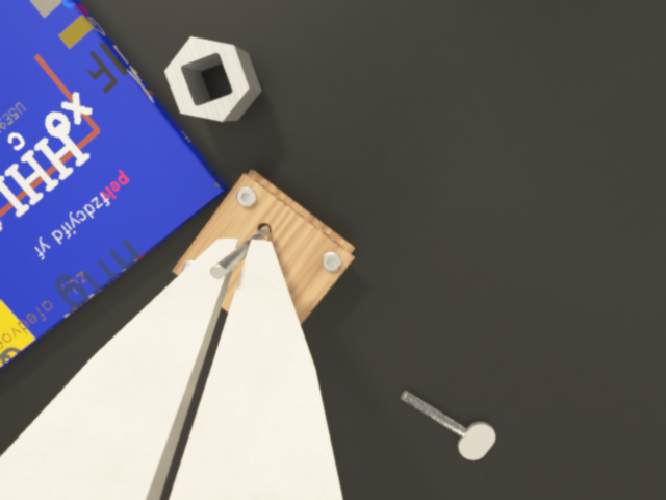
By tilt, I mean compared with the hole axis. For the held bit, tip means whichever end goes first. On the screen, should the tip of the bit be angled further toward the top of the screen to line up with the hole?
Yes
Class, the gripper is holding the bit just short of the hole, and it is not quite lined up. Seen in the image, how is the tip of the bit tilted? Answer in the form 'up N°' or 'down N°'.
down 1.5°
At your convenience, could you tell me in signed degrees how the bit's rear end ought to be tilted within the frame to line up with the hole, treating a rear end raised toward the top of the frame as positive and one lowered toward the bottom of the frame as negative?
-1.5°
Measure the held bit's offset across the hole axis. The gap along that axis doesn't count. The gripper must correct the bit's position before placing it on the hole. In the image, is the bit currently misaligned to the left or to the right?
To the right
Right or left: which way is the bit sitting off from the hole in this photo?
right
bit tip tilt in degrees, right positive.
2.7
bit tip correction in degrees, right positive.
-2.7
